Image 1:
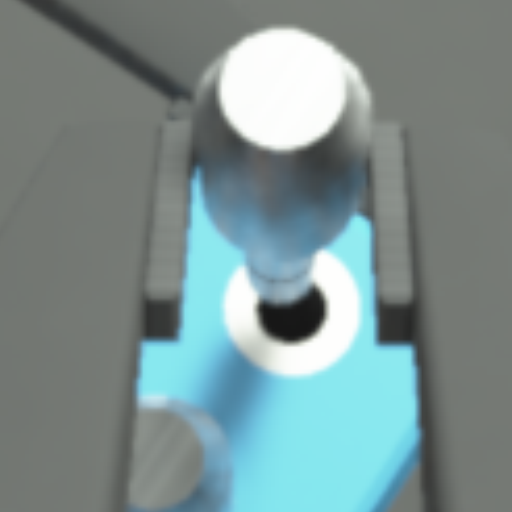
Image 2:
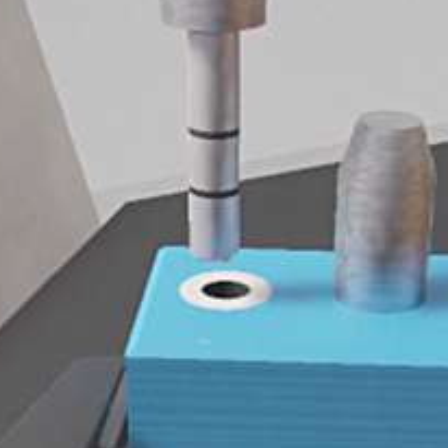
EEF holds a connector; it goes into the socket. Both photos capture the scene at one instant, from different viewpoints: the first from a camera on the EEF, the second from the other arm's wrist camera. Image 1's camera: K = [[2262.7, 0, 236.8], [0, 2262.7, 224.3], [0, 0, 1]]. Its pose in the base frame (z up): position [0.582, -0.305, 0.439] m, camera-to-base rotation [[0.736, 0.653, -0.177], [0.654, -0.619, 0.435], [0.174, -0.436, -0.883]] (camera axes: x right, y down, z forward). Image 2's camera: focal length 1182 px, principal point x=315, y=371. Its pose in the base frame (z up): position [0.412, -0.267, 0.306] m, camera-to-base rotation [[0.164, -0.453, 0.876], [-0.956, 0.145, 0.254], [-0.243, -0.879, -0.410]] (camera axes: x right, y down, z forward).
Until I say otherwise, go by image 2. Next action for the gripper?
Move the connector 1.5 mm to the right and 2.1 mm away from the viewer. Then slide it straight in.
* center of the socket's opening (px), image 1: x=292, y=309
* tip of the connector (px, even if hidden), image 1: x=279, y=270
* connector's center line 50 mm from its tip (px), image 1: x=282, y=105
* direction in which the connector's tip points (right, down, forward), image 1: [0.01, 0.24, 0.97]
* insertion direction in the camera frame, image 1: [0.01, 0.25, 0.97]
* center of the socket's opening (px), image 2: x=226, y=290
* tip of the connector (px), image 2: x=214, y=257
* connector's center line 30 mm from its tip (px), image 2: x=213, y=20
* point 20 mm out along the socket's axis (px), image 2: x=225, y=144
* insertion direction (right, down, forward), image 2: [-0.03, 0.89, 0.46]
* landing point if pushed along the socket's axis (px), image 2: x=215, y=296
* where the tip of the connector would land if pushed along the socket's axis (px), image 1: x=279, y=284
